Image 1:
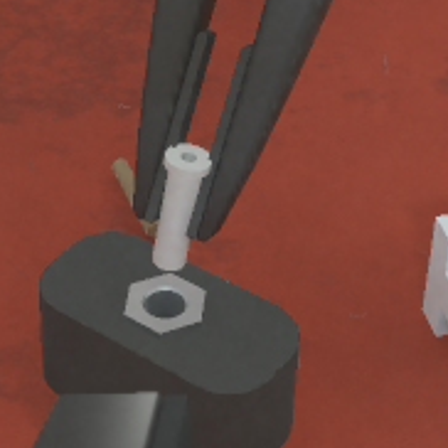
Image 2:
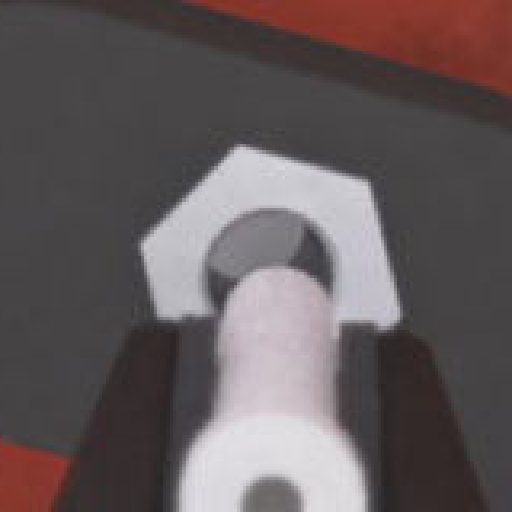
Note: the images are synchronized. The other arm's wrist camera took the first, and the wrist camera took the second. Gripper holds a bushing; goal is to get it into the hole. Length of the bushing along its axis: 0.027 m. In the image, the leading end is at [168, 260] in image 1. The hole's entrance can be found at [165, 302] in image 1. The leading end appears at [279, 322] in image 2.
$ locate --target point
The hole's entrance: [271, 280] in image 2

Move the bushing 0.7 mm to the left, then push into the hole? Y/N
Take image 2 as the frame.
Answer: No. That move goes the wrong way. Swing the bushing's tail end 6.4° to the right and 5.3° toward the top of the picture, pivoting on its leading end. Move the bushing 0.7 mm to the right. Then guide it straight in.
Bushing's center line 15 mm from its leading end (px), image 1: [179, 203]
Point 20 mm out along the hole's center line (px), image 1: [166, 231]
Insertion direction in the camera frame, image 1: [-0.03, 0.85, 0.53]
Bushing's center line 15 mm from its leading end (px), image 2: [275, 416]
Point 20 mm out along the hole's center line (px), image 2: [302, 361]
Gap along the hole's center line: 12.7 mm
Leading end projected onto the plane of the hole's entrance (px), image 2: [261, 275]
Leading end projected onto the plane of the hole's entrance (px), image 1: [167, 304]
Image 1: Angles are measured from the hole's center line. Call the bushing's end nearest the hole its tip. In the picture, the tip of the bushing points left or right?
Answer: left
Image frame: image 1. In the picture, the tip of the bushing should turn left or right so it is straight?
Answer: right
